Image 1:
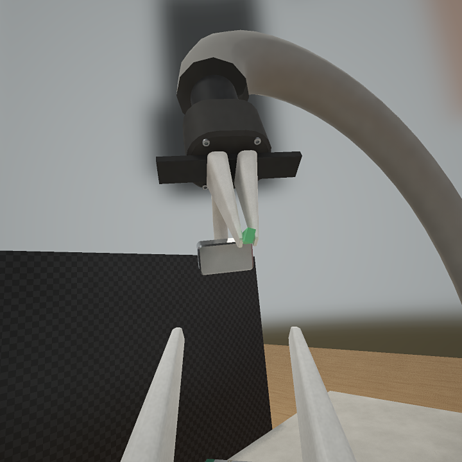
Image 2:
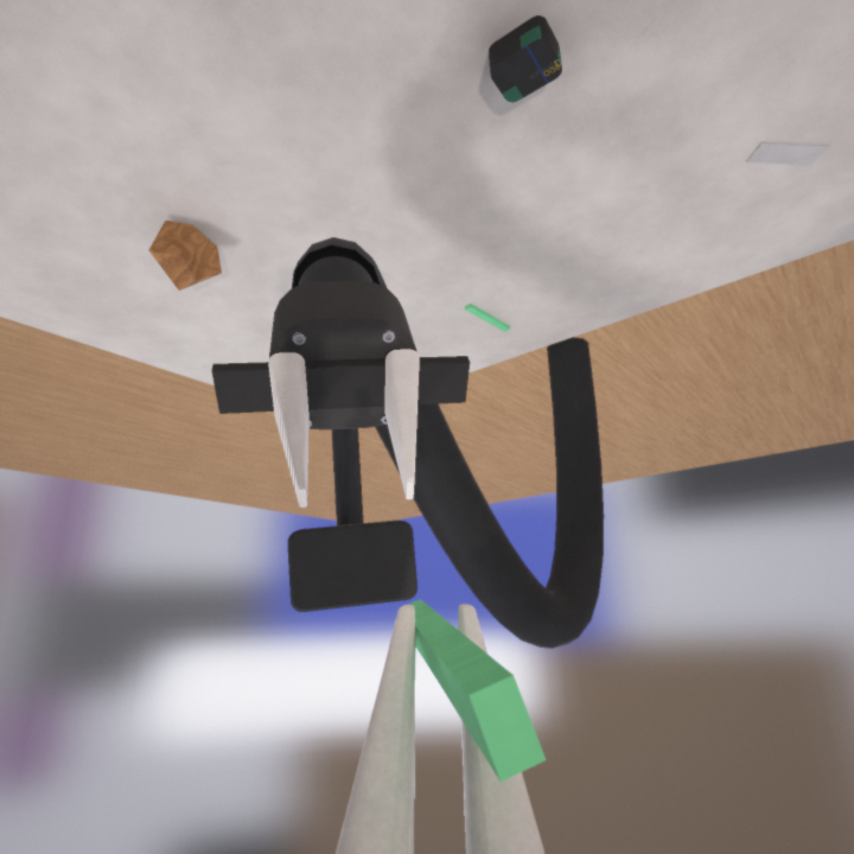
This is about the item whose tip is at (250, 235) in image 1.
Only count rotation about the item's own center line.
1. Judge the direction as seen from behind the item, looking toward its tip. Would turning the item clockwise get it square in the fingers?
Yes

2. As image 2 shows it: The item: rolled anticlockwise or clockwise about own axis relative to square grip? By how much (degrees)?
Anticlockwise, 20°

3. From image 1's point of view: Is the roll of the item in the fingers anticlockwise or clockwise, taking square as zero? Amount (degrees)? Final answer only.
Clockwise, 20°

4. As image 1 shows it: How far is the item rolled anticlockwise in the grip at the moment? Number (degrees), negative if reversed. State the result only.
-20
